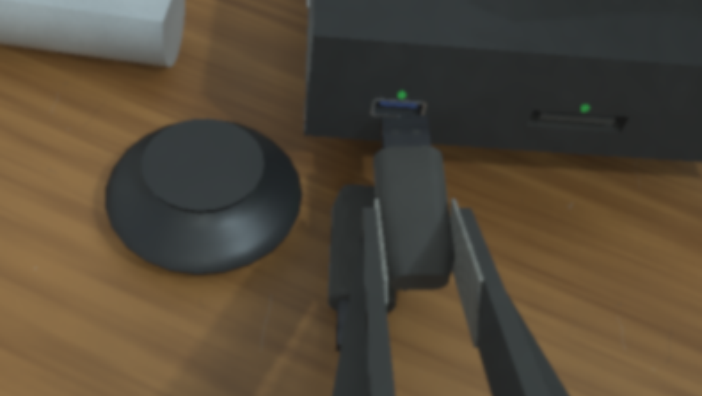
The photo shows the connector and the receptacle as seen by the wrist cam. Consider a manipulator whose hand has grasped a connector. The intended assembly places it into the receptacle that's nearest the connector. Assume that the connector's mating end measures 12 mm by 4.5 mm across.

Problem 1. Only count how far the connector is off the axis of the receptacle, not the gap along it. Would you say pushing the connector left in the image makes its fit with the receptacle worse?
No
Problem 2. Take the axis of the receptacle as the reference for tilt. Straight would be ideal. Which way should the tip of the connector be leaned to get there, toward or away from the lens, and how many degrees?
Away from the lens, 3°
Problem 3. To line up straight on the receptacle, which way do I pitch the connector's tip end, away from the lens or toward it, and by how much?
Away from the lens, 3°
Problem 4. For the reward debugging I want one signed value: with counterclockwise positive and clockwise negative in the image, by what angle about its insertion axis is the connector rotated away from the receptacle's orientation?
6°
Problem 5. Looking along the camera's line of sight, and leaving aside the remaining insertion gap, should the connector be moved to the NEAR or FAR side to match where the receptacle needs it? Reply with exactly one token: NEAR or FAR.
NEAR
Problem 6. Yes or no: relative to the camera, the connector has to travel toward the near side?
Yes
